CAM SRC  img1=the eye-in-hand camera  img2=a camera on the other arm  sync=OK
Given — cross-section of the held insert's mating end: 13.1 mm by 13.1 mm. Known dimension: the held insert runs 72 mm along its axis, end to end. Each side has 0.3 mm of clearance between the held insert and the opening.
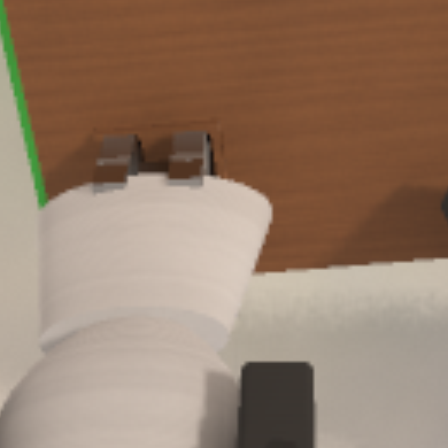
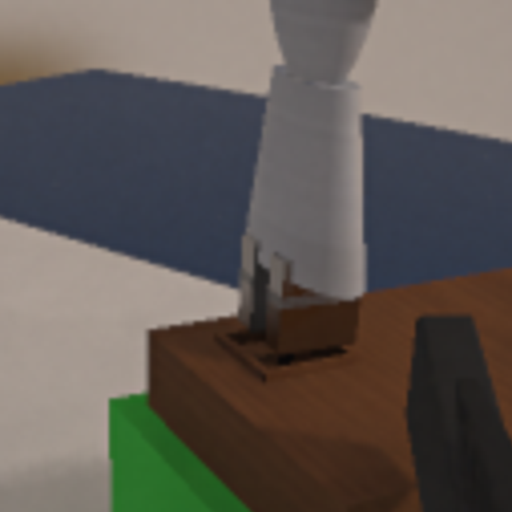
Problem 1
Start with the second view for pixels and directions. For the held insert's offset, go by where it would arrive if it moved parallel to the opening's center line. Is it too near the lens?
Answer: No
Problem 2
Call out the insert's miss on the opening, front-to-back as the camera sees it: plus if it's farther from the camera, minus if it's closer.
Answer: +1 mm
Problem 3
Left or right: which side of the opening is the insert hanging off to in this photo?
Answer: right
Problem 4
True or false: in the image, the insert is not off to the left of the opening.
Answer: True
